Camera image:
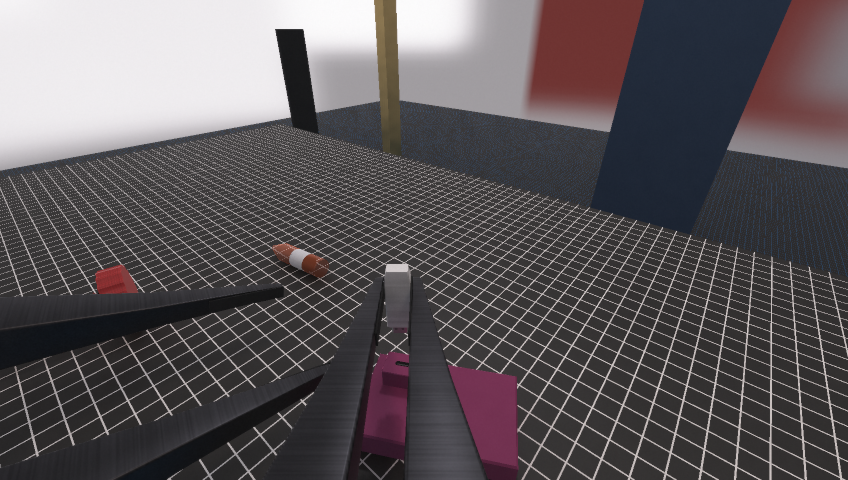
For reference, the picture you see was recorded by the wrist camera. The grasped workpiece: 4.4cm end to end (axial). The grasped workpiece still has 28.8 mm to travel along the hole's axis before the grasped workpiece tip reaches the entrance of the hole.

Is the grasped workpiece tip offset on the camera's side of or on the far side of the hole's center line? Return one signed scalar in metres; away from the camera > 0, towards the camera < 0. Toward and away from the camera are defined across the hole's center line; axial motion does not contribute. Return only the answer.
-0.003
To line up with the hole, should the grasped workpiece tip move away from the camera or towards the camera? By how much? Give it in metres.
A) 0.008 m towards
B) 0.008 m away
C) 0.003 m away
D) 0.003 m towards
C
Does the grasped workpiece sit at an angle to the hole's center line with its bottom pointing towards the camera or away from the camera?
Away
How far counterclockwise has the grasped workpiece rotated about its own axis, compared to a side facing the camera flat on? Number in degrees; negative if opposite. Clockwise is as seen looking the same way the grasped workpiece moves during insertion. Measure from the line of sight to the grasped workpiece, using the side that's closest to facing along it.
-5.2
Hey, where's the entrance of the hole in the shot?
(402, 363)
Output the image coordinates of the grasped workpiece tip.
(399, 331)
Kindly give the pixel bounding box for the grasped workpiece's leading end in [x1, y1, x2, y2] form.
[392, 329, 407, 333]
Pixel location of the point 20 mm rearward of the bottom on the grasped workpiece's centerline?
(398, 304)
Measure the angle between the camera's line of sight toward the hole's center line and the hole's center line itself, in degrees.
40.5
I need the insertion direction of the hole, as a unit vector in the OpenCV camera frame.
[0.00, 0.86, 0.51]
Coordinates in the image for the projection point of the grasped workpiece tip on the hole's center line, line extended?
(401, 327)
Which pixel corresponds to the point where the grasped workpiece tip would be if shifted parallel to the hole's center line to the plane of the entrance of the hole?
(401, 367)
